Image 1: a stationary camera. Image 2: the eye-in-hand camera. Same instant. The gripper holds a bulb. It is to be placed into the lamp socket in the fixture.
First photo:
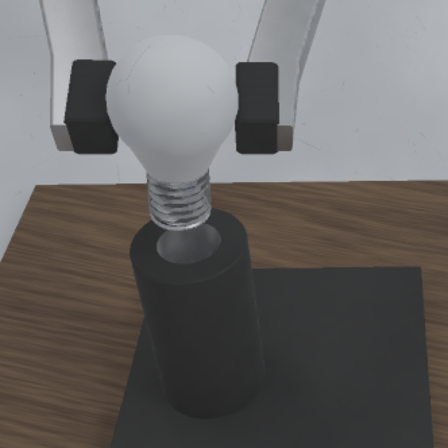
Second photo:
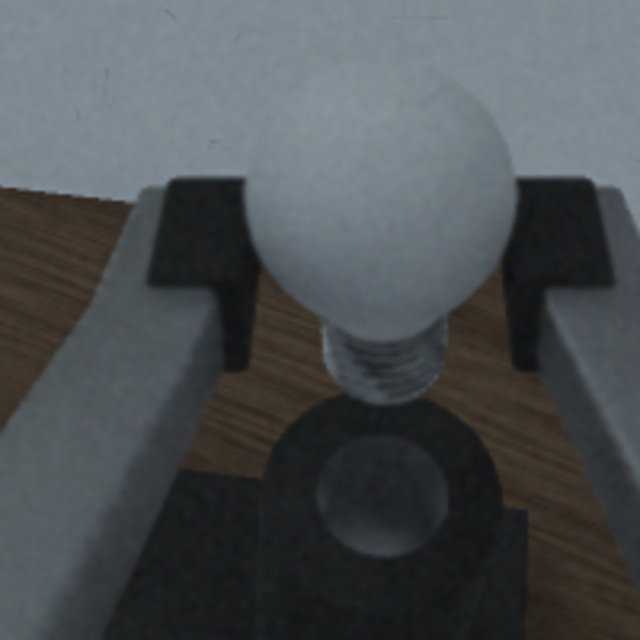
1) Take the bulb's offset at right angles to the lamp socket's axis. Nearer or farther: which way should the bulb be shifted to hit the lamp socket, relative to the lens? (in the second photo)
Nearer
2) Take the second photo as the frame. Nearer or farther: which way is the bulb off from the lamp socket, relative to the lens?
Farther
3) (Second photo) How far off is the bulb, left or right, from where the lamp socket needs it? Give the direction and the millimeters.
2 mm left
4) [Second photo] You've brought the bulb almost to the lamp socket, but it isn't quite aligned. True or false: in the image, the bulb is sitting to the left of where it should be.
True
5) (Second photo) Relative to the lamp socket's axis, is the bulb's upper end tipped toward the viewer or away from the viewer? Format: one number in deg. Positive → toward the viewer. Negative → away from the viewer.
1
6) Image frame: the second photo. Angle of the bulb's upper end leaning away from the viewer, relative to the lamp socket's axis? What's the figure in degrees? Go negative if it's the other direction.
-1
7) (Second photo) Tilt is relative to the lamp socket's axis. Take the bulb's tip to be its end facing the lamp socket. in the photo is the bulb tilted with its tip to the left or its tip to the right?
right
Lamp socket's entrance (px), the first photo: (188, 242)
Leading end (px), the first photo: (180, 212)
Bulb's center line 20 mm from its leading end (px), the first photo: (176, 140)
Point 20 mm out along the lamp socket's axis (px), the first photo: (176, 178)
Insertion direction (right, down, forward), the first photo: [0.00, 0.77, 0.64]
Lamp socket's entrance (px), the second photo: (382, 494)
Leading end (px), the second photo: (385, 354)
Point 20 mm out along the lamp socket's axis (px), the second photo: (397, 409)
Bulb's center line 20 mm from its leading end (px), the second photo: (382, 253)
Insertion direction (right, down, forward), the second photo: [-0.08, 0.66, 0.75]
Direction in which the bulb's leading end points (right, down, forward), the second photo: [0.02, 0.65, 0.76]
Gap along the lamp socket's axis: 17 mm
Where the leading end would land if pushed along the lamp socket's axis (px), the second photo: (374, 427)
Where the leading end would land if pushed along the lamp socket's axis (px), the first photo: (190, 266)
